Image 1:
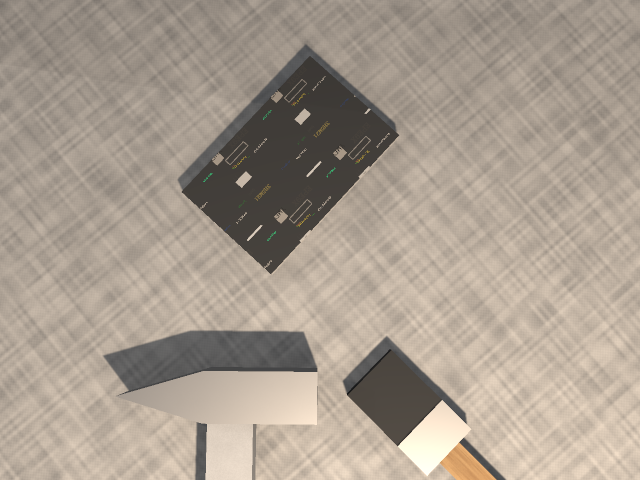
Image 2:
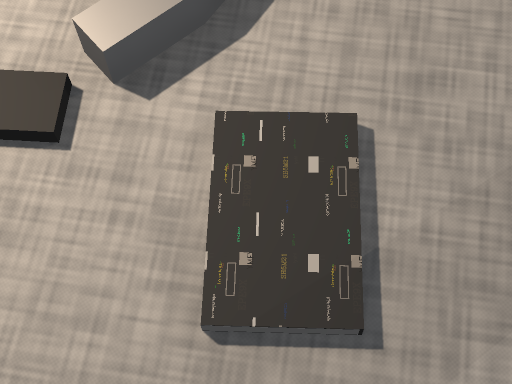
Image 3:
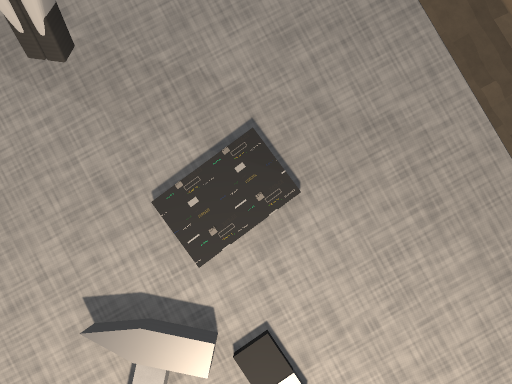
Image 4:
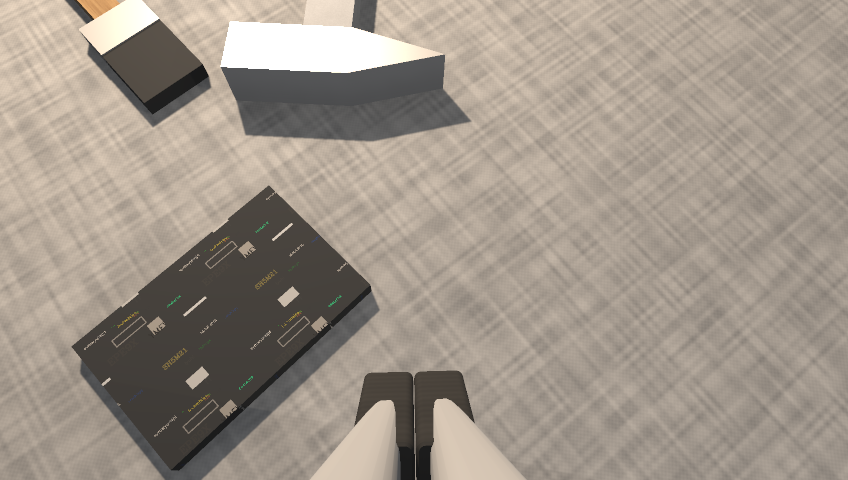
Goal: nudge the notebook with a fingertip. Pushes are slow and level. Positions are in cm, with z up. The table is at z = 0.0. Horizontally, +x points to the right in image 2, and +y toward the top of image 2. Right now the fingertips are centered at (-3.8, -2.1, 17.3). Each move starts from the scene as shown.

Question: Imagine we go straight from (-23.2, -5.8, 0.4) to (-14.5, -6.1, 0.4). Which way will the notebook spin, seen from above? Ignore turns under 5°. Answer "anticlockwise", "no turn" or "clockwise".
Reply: anticlockwise

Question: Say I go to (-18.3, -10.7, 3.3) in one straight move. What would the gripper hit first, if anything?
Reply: Nothing

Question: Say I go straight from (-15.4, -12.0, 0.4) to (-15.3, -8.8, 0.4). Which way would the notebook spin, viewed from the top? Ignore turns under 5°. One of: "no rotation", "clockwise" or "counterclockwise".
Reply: no rotation

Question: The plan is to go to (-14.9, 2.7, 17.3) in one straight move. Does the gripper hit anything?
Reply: No

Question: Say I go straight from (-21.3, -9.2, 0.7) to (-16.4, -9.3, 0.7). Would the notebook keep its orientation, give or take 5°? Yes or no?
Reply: No
